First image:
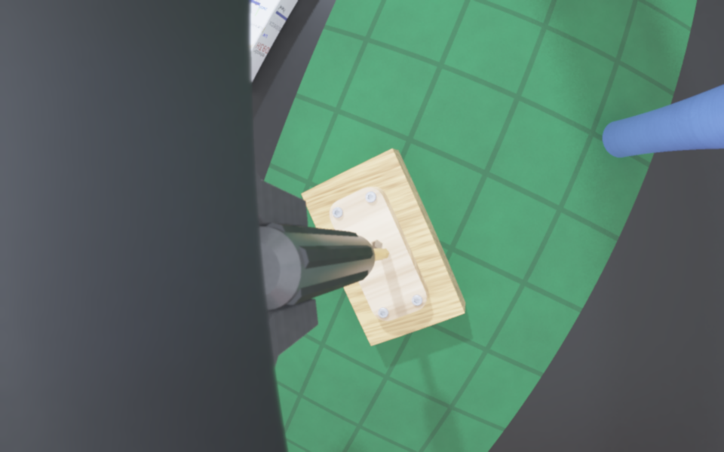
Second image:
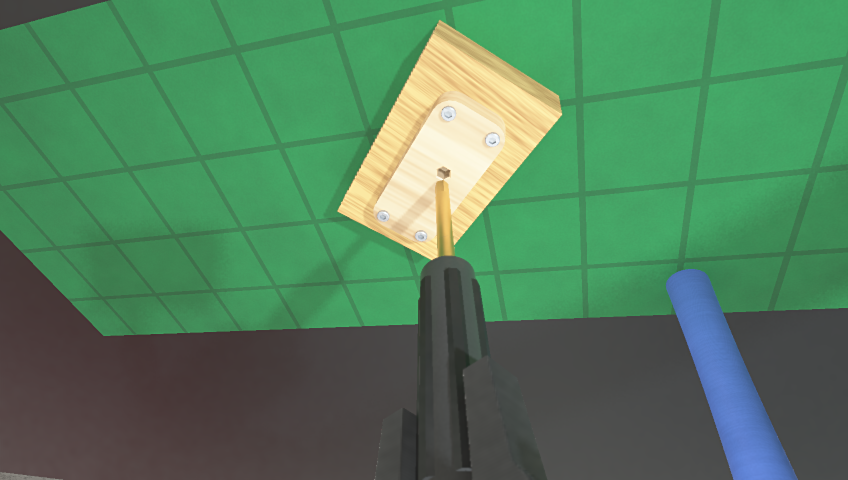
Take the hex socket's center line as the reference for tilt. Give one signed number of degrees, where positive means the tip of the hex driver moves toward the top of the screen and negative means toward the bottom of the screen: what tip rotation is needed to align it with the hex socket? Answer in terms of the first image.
10
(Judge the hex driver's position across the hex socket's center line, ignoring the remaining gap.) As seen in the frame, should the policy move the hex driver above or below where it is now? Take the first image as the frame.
Above
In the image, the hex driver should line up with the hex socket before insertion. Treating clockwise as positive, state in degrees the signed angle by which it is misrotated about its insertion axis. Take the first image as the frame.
+14°
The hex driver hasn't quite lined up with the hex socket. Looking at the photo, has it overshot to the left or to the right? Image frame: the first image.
It has overshot to the right.
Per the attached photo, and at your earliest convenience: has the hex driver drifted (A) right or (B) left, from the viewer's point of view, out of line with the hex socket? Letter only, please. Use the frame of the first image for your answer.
A
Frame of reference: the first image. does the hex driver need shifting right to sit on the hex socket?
no
